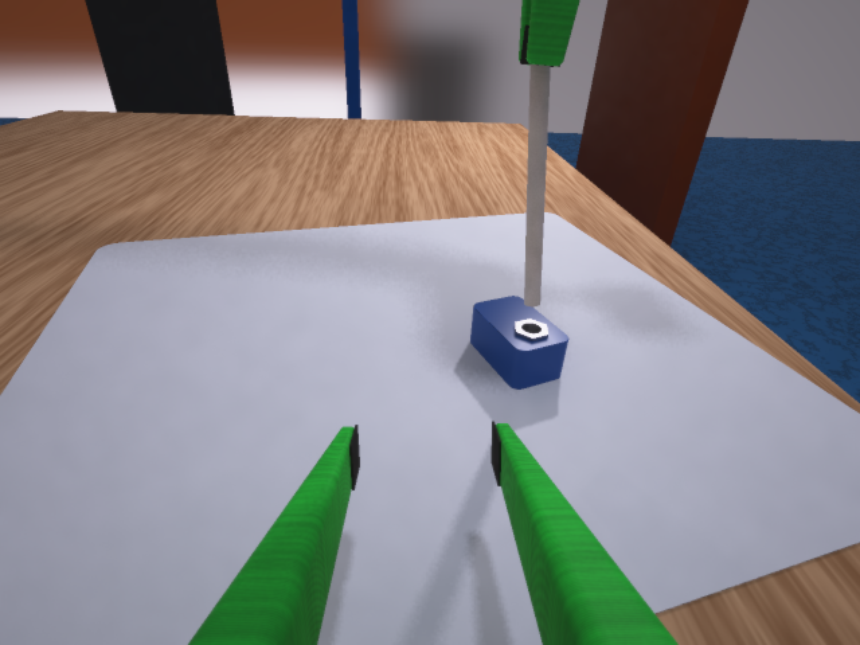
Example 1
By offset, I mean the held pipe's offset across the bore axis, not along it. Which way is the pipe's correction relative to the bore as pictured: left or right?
Right
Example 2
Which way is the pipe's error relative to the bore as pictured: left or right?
Left
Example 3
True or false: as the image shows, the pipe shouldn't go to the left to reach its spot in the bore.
True
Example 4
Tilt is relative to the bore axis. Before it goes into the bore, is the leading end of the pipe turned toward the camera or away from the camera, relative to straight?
toward
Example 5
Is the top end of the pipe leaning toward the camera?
No
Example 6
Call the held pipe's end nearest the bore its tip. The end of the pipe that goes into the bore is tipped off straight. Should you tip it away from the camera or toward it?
away
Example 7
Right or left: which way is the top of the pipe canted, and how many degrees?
Left, 6.9 degrees
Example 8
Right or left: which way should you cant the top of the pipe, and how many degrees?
Right, 6.9 degrees
